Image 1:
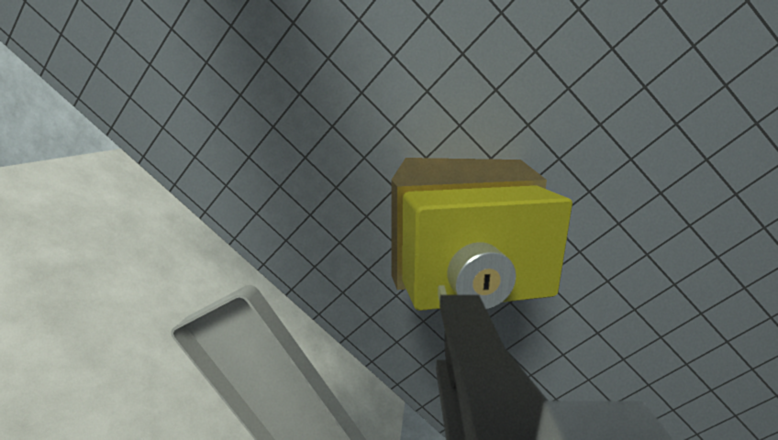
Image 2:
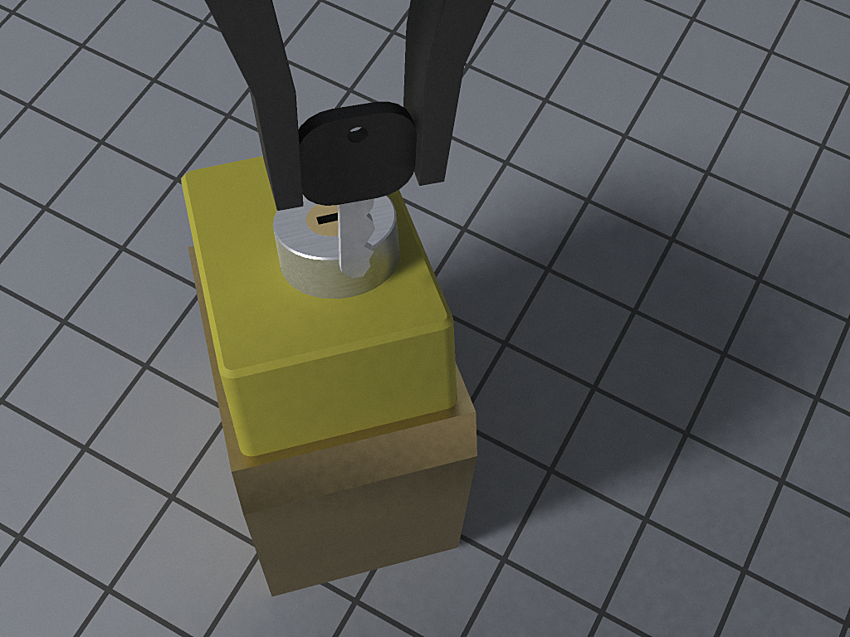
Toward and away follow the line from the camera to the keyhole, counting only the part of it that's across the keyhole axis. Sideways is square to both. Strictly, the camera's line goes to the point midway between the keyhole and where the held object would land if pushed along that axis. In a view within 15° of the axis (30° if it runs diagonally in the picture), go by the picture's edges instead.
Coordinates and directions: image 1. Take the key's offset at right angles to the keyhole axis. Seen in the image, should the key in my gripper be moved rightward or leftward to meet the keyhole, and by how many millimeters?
Rightward, 18 mm
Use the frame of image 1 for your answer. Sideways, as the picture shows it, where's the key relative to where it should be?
Too far left
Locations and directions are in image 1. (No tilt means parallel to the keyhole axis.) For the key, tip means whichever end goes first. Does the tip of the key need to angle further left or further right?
Further left
